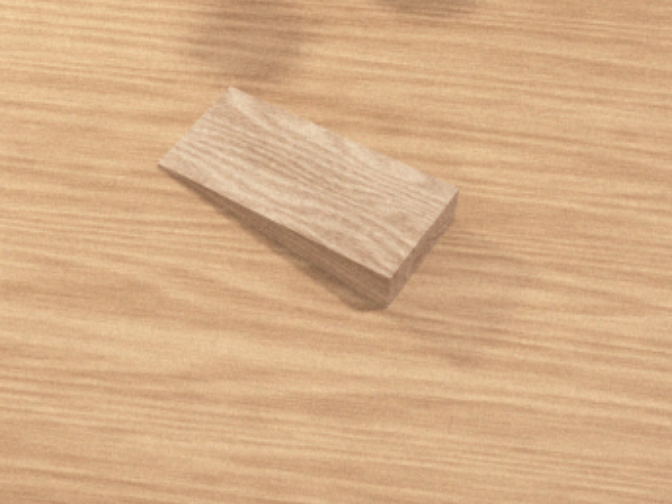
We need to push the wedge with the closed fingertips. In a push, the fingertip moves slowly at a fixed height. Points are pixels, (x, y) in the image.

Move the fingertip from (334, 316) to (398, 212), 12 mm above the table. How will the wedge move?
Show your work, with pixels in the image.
In the image, it goes mostly up.
The center of mass is at (334, 200).
The push's line passes right of the center of mass.
Pushing up, right of the center of mass, turns it counterclockwise.
Answer: It slides, and turns counterclockwise by about 40° (seen from above).
